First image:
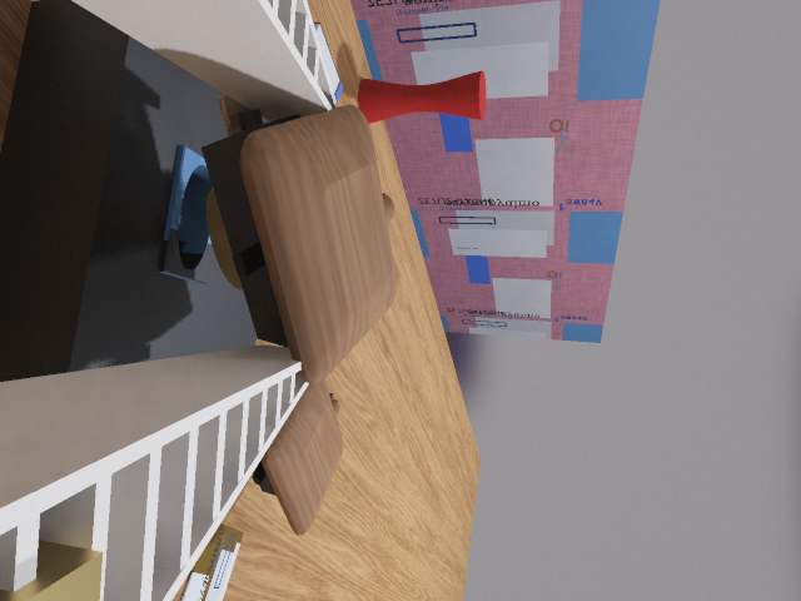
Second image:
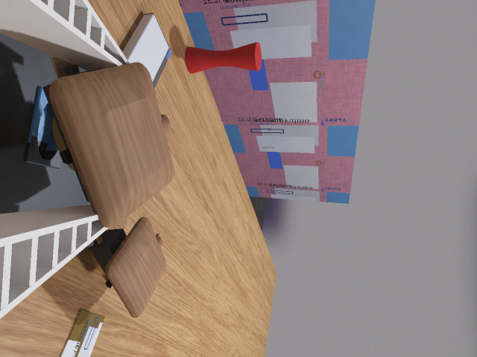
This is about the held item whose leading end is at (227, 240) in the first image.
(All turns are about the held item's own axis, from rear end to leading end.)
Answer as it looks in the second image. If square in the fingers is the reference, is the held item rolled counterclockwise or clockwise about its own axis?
counterclockwise
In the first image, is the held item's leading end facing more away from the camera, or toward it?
away
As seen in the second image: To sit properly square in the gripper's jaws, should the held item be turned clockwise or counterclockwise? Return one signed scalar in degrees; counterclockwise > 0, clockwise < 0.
-26
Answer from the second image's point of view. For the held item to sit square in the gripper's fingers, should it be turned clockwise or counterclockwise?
clockwise
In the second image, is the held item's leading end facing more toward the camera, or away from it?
away
